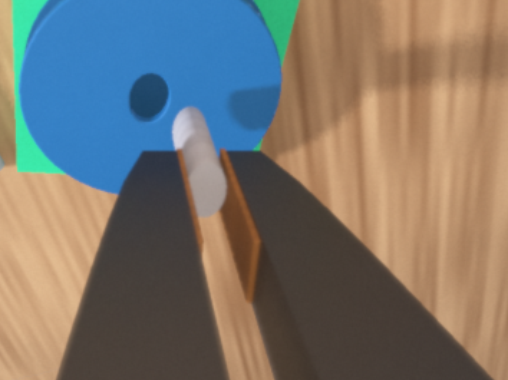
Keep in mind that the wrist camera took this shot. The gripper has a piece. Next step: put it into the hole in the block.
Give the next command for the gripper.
Tilt the piece's tail end 12 degrees to the far side, pivoting on its leading end. Twist it 4 degrees clockwise, as seen from its tail end. Move the piece 7.6 mm left and 5.0 mm to the near side. Then slide it straight in.
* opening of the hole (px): (149, 99)
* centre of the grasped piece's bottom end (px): (189, 130)
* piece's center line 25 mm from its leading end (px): (204, 184)
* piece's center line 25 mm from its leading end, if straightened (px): (203, 206)
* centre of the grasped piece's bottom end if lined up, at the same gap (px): (151, 117)
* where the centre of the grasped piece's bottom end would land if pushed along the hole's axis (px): (185, 112)
